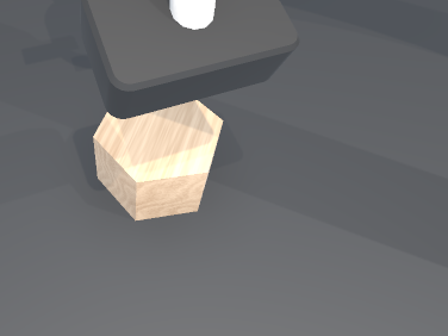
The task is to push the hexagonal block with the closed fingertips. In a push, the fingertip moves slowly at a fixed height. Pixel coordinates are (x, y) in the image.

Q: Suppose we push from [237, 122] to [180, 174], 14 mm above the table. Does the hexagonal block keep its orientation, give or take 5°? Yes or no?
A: No
